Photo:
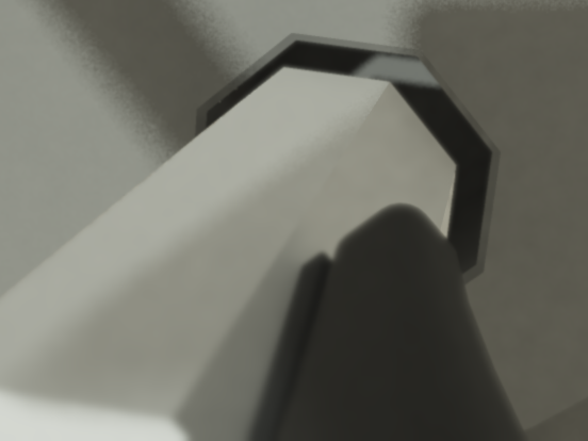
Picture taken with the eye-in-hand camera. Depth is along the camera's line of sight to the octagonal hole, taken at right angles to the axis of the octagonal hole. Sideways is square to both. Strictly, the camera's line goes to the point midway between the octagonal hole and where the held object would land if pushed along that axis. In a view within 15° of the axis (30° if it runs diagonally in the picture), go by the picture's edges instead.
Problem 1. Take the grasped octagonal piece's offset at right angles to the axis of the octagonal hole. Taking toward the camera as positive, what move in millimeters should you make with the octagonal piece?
1.2 mm
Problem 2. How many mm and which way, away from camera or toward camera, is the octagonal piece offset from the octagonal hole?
1.2 mm away from the camera.
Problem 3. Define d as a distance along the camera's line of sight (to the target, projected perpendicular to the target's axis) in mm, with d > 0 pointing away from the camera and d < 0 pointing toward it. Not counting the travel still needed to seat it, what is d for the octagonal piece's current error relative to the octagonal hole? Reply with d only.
1.2
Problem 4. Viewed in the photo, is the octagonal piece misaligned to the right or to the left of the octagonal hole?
Left
